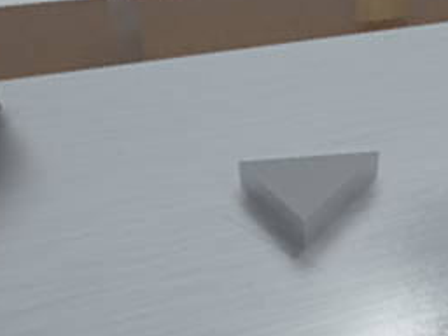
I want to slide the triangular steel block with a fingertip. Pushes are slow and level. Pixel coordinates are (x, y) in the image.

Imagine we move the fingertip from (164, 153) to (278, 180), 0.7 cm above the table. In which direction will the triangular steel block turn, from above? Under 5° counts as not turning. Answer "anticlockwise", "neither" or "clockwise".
neither
